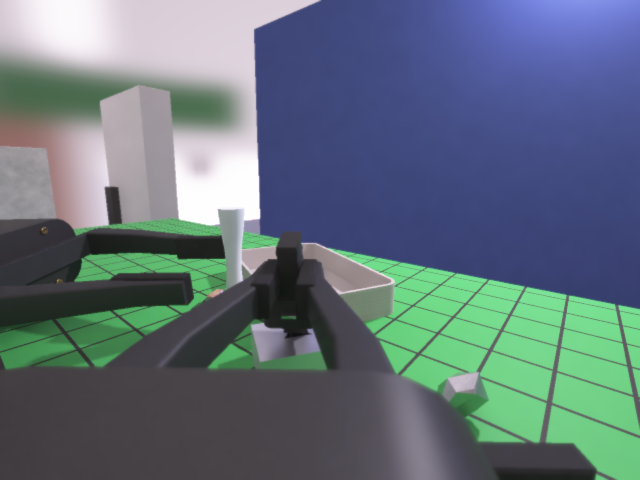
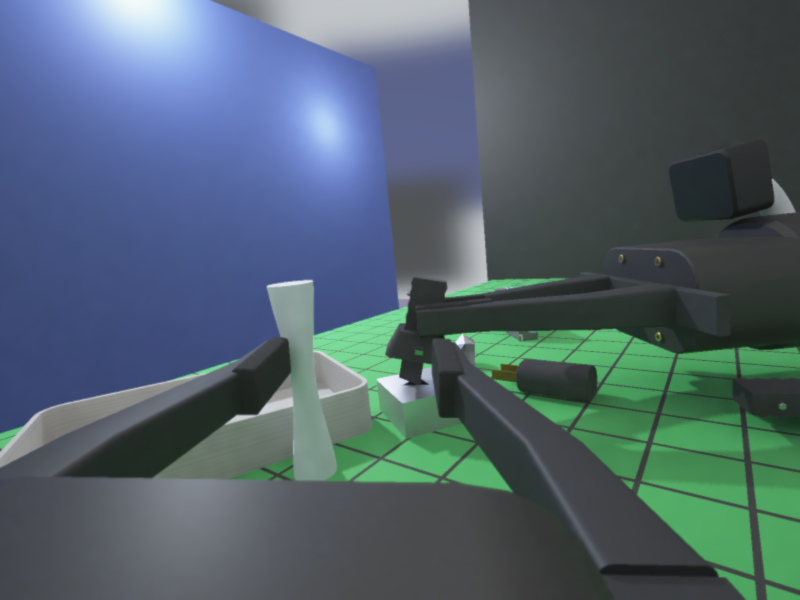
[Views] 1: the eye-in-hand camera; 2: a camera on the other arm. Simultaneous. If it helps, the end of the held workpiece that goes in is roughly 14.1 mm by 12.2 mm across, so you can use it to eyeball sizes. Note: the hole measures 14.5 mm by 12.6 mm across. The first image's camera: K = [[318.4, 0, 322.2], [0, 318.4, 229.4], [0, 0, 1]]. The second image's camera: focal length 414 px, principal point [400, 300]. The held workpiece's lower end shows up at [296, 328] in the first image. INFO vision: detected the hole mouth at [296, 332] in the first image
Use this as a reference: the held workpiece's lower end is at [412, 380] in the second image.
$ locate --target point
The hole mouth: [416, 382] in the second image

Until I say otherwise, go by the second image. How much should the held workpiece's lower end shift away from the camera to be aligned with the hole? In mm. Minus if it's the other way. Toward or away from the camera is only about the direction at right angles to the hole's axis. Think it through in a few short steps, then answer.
The second image: tip at [412, 380], hole at [416, 382]
The first image: tip at [296, 328], hole at [296, 332]
Let g be the gap along the axis, d the offset away from the second image's camera, and s the offset to the right in the second image
s ≈ -2.0 mm
In the second image it looks 1.4 mm out along the axis: 0.94 g + 0.33 d = 1.4
In the first image it looks 0.3 mm across the axis (right is positive): 0.99 d - 0.12 s = 0.3
Solving: g = 1.5 mm, d = 0.1 mm
=> -0.1

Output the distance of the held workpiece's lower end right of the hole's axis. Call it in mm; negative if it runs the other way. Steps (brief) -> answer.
Tip at [412, 380], hole at [416, 382]
Gap along the axis ≈ 1.5 mm
Pushed straight in, it lands at [412, 382]
Its miss has a component of 3.6 px left
Scale that way ≈ 1.75 px/mm
Offset = 3.6 / 1.75 = 2.1 mm
=> -2.1

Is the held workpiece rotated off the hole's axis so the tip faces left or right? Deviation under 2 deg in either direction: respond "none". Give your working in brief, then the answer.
Tip at [412, 380]
50 mm back along its center line: [427, 294]
If it were straight, that would be at [404, 293]
The difference has a component of 22.8 px right
At about 1.81 px/mm, that's 22.8 / 1.81 = 12.6 mm
Its back end leans asin(12.6 / 50) = 15° that way, so its tip points left
=> left

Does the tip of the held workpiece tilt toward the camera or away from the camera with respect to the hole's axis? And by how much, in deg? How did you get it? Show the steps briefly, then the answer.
If it were straight, the held workpiece would be seen about 71° from end-on
It's seen about 70° from end-on
Its back end leans 71 - 70 = 1° toward the camera, so its tip points away from the camera
=> away, 1 deg

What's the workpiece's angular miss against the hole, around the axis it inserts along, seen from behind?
23 degrees clockwise
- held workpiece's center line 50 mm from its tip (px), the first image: [290, 254]
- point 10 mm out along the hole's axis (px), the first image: [296, 316]
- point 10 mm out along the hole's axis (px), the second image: [414, 365]
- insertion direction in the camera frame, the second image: [0.10, 0.99, 0.14]
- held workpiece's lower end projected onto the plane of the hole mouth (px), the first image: [296, 330]
